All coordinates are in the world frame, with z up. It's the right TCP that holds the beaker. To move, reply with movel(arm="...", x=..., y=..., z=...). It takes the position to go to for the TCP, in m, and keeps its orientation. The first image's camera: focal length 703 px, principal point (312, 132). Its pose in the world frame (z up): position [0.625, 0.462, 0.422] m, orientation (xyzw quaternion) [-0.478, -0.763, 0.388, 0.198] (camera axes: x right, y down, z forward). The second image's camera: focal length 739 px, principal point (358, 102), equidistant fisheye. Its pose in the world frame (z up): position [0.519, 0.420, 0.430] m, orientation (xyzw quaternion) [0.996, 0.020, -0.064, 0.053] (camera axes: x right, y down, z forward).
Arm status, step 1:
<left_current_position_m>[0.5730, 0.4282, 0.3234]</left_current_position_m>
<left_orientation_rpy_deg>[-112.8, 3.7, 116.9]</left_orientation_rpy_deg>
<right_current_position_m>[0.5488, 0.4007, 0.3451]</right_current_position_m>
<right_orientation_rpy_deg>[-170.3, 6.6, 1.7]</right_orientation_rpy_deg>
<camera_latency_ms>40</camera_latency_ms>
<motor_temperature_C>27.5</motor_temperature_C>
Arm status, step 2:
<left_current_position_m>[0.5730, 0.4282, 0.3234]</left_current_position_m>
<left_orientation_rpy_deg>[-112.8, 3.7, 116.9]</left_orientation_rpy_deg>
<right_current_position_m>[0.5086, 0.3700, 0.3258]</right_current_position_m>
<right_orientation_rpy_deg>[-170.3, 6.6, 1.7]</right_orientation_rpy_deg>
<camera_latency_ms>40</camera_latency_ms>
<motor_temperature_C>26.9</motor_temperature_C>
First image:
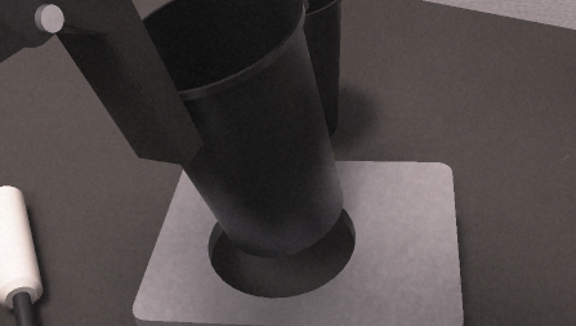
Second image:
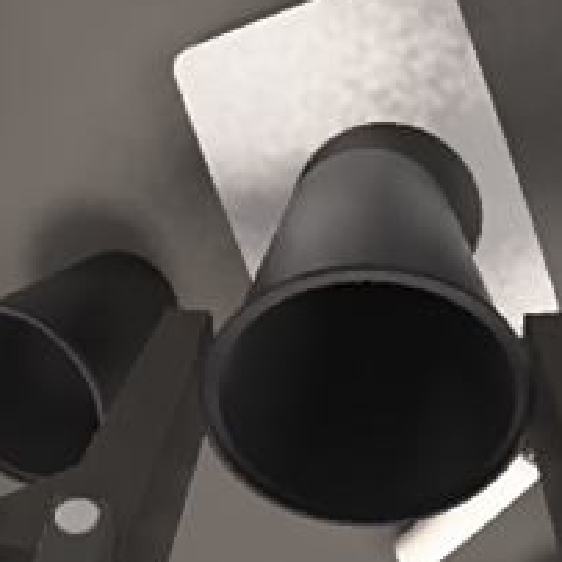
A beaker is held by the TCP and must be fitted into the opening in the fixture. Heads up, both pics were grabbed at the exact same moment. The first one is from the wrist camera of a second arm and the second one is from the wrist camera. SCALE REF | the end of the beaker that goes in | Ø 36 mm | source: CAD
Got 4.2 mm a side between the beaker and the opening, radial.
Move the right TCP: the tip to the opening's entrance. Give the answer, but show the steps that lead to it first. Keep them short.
Now at [0.5086, 0.3700, 0.3258]
Move by [0.0027, -0.0004, -0.0101]
x: 0.5086 + 0.0027 = 0.5113
y: 0.3700 - 0.0004 = 0.3696
z: 0.3258 - 0.0101 = 0.3157
=> movel(arm="right", x=0.5113, y=0.3696, z=0.3157)
